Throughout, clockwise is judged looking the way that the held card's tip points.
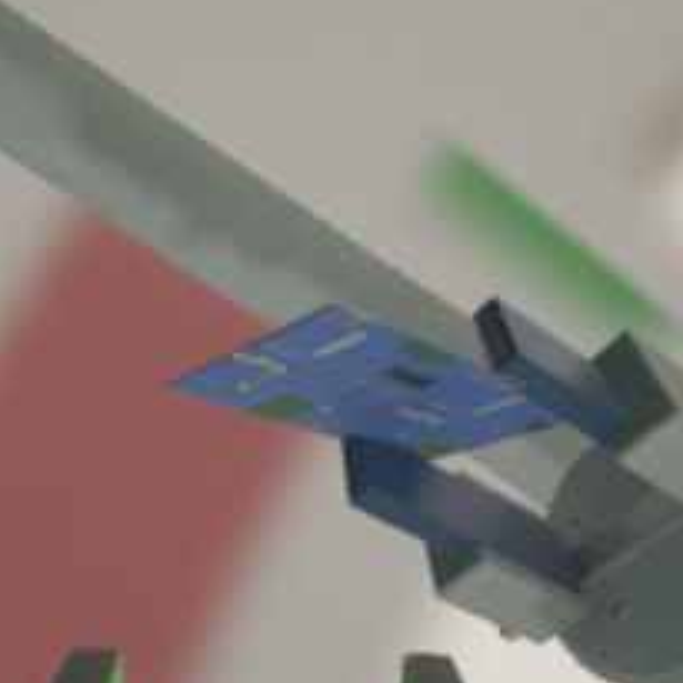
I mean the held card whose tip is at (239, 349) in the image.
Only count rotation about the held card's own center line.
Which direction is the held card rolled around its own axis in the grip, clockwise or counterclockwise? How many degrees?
23.8° counterclockwise
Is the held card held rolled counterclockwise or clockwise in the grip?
Counterclockwise
